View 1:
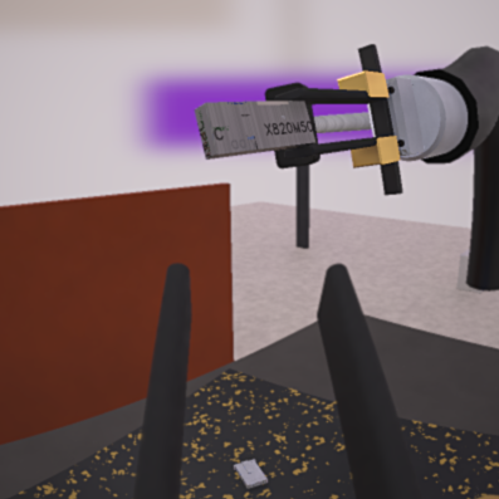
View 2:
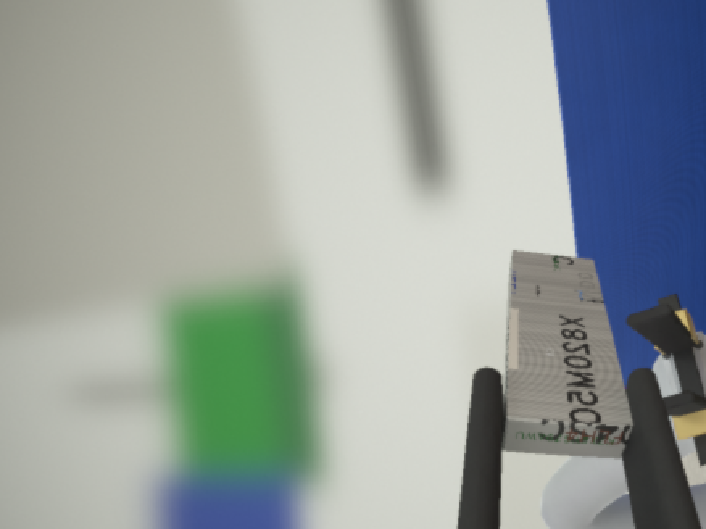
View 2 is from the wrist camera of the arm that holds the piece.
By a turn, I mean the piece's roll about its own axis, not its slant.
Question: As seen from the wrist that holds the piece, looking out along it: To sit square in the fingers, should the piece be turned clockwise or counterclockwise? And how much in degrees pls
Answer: 7° counterclockwise
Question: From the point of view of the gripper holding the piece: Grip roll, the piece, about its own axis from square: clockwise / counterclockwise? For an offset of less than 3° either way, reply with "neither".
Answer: clockwise
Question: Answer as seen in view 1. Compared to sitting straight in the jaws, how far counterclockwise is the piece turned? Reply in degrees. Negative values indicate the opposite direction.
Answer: 7
